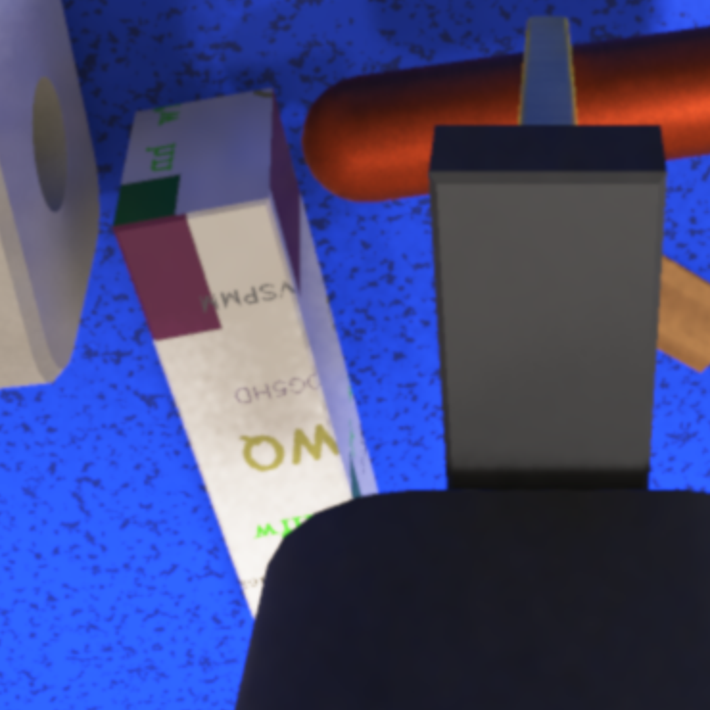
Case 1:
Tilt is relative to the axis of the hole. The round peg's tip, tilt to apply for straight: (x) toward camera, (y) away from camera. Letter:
x

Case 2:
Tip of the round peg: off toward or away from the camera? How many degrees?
Away, 7°

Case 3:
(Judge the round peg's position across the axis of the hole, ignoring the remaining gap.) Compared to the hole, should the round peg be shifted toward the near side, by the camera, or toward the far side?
Toward the far side, 1.9 mm.

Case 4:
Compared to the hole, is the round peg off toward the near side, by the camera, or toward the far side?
Toward the near side, 1.9 mm.

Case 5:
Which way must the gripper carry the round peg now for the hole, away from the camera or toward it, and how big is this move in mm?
Away from the camera, 1.9 mm.

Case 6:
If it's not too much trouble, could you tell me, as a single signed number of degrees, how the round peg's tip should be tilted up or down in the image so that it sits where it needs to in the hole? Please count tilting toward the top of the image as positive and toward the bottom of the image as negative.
+3°

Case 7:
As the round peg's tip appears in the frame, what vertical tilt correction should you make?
Tip tilted up

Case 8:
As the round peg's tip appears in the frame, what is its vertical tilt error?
Tip tilted down

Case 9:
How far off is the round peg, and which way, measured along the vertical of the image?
3.4 mm toward the bottom
